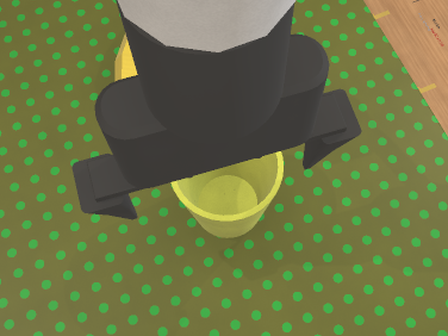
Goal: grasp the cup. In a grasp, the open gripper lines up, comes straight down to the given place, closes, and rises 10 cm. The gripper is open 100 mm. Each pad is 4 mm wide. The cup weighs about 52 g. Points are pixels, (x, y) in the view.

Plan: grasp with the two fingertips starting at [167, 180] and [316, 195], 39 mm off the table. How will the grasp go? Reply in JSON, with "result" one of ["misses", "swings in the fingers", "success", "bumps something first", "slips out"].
{"result": "success"}
